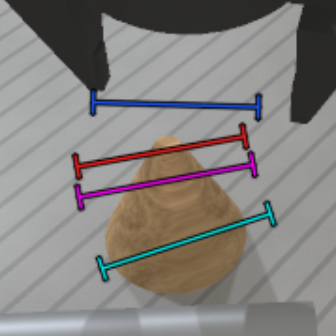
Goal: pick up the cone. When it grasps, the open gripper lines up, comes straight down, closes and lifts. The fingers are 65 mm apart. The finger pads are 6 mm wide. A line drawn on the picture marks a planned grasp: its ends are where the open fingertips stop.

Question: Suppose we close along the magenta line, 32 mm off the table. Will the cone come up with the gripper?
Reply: Yes
